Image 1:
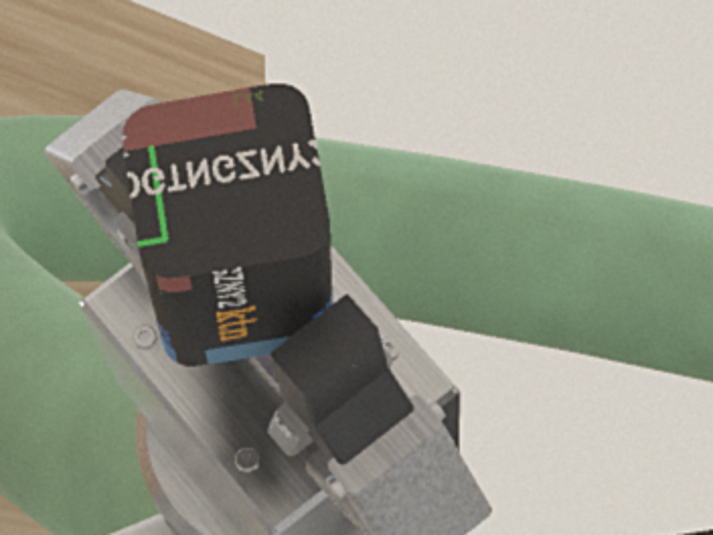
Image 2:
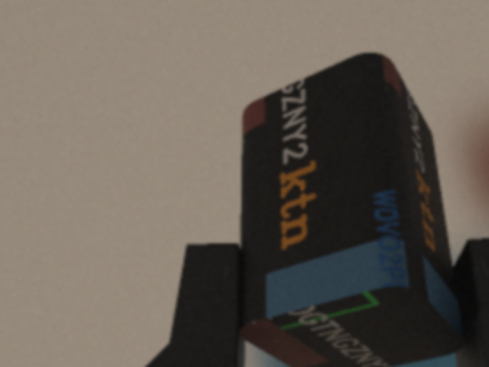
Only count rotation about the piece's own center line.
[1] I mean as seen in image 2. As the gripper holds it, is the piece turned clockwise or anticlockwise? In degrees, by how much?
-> 30° anticlockwise
